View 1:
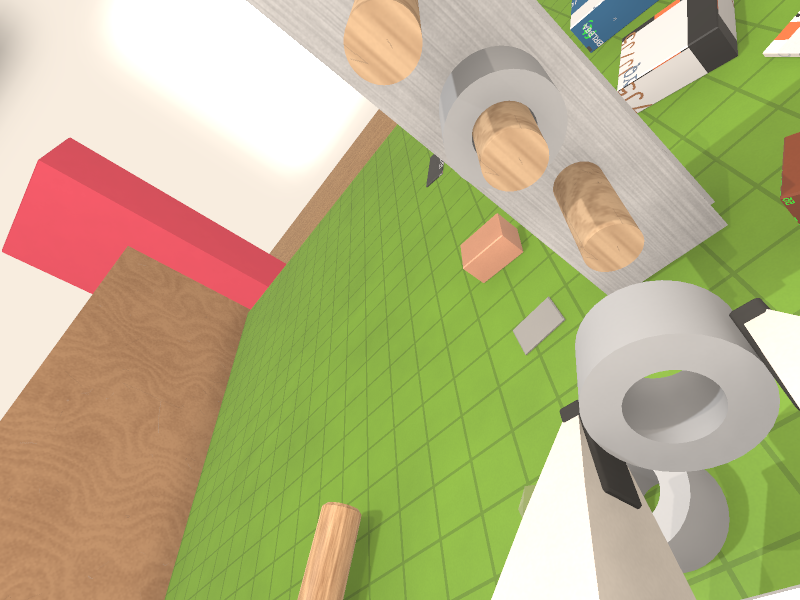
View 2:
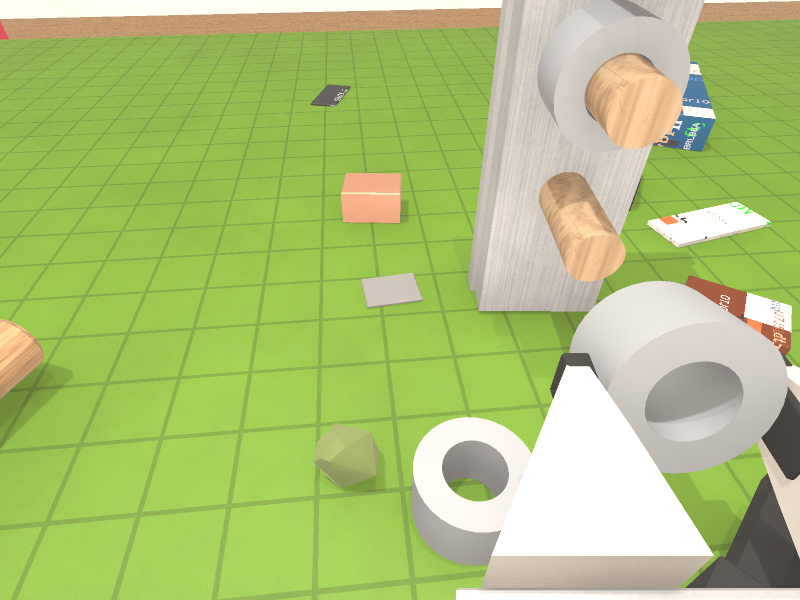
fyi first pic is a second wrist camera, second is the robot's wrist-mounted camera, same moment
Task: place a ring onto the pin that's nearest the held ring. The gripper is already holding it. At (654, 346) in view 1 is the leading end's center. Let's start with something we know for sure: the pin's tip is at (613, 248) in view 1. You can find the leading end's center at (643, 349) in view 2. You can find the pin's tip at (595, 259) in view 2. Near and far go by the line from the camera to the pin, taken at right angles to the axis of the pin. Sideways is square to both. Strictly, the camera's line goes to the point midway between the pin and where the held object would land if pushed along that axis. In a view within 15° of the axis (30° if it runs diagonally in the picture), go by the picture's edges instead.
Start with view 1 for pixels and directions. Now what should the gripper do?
Swing the ring's tail end 5° to the right and 18° further from the camera, pivoting on its leading end. Shift the ring 2.3 mm to the right and 2.8 mm further from the camera. Then slide it straight on.
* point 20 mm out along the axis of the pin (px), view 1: (637, 293)
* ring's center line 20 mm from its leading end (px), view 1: (671, 402)
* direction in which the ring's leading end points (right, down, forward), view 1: [0.26, -0.49, 0.83]
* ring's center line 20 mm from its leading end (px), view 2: (688, 397)
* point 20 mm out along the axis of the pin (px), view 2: (617, 303)
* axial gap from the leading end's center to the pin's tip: 40.2 mm
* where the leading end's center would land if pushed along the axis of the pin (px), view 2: (593, 249)
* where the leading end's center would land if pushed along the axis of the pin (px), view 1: (602, 246)

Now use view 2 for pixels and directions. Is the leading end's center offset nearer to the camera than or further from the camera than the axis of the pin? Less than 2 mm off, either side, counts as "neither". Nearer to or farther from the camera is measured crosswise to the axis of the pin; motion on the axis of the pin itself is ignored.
nearer

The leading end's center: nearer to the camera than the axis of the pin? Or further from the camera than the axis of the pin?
nearer

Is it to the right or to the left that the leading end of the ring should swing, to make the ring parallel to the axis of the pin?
right

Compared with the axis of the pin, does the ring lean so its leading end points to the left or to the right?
left
